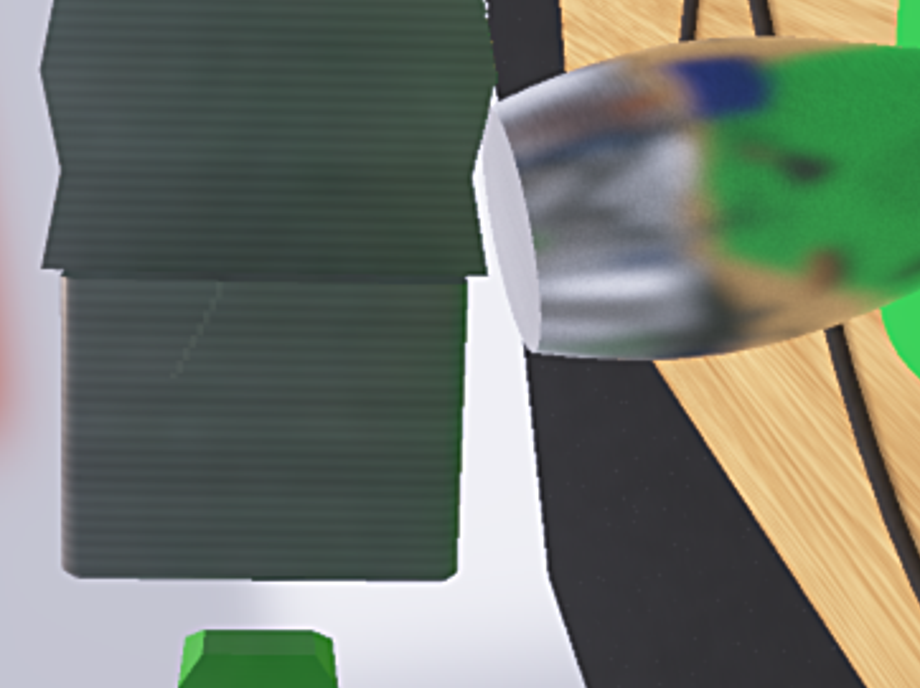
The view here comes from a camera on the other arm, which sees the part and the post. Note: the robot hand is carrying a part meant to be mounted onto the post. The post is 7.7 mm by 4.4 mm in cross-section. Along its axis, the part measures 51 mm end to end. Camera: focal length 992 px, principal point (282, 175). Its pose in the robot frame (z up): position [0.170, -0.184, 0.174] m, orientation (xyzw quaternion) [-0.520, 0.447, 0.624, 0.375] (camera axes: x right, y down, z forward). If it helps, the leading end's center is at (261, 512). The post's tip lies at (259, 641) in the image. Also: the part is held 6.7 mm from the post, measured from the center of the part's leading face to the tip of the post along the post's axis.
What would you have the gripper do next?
It's lined up and straight, so guide it straight on.

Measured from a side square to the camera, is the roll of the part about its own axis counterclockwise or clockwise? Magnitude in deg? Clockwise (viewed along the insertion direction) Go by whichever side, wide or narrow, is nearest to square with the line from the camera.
0°

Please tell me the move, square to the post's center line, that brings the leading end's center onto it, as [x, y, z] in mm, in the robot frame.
[0.0, 0.0, 0.0]

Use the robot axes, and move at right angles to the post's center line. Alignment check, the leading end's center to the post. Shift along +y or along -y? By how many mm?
0.0 mm

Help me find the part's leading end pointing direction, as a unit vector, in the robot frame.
[-0.96, -0.22, 0.19]

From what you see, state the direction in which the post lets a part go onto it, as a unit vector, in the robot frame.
[-0.96, -0.22, 0.19]

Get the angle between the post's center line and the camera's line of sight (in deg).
59°

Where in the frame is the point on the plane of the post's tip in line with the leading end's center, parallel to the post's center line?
(259, 641)

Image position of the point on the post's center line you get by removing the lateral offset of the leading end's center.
(261, 512)

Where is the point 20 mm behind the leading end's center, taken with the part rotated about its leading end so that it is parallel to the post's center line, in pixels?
(268, 104)
